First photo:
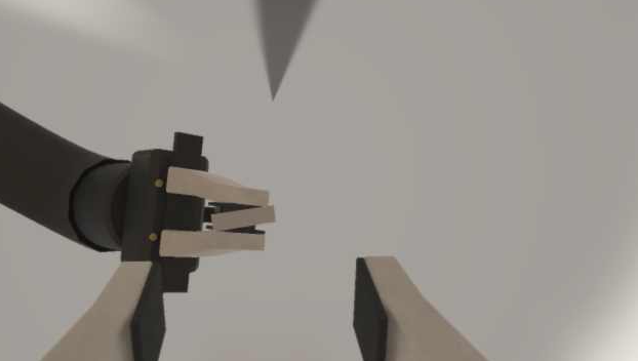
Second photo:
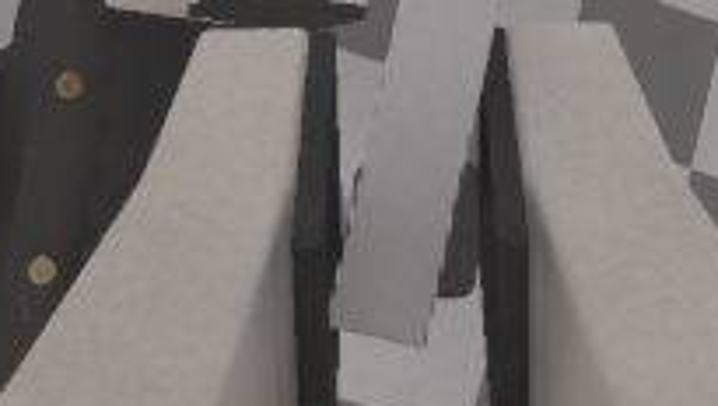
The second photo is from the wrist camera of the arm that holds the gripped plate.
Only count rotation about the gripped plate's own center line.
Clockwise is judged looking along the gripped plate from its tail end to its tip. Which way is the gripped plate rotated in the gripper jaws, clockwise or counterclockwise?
Clockwise
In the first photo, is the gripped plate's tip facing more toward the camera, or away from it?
Toward
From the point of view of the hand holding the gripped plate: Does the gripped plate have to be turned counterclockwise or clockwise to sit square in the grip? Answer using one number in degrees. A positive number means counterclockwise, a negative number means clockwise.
14.1
